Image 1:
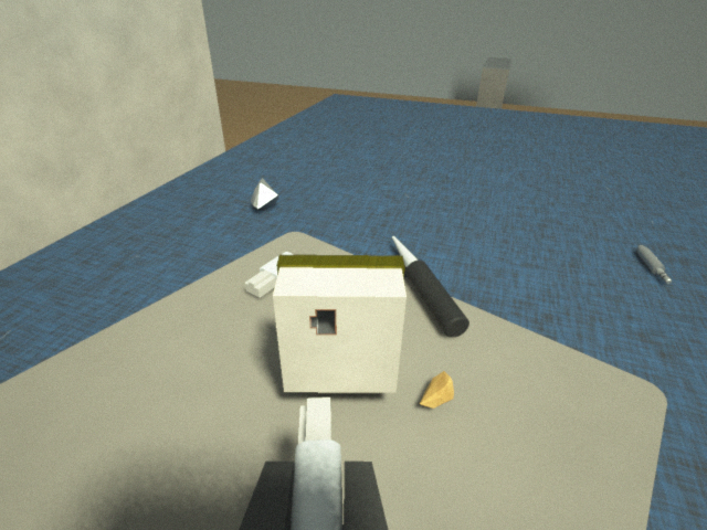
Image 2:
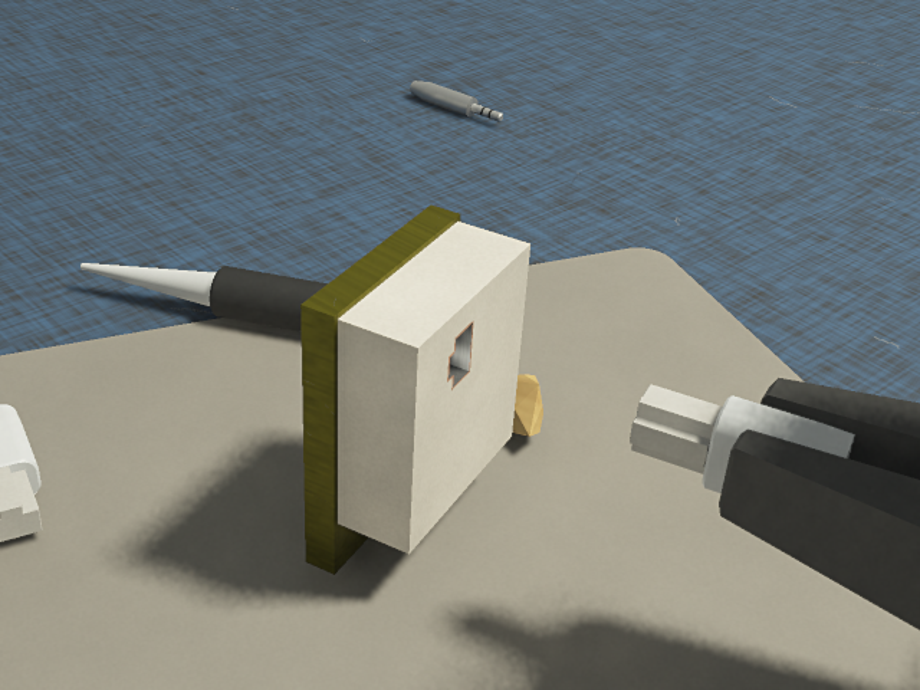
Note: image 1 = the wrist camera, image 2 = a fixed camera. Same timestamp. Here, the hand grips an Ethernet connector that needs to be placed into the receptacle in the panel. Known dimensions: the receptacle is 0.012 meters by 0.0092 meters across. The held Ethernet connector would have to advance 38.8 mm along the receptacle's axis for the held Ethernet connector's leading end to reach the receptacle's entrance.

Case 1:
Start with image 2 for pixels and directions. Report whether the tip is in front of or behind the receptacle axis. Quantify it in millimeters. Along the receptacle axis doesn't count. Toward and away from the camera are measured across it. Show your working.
Image 2: tip at [639, 417], receptacle at [462, 355]
Image 1: tip at [319, 410], receptacle at [326, 322]
Let g be the gap along the axis, d the offset away from image 2's camera, and s the offset downward in image 2
s ≈ -0.2 mm
In image 2 it looks 36.1 mm out along the axis: 0.93 g + 0.37 d = 36.1
In image 1 it looks 0.0 mm across the axis (right is positive): 0.84 d - 0.54 s = 0.0
Solving: g = 38.9 mm, d = -0.1 mm
Answer: In front, 0.1 mm
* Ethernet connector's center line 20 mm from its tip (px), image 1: [318, 476]
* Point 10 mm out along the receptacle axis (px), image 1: [324, 341]
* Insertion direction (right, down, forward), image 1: [0.00, -0.56, 0.83]
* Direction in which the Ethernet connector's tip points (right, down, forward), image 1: [-0.06, -0.56, 0.83]
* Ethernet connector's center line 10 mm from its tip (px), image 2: [689, 433]
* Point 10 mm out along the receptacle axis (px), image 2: [506, 370]
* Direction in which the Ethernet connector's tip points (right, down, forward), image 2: [-0.90, -0.29, 0.33]
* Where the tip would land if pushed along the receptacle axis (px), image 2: [462, 354]
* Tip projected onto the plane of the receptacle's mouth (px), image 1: [326, 321]
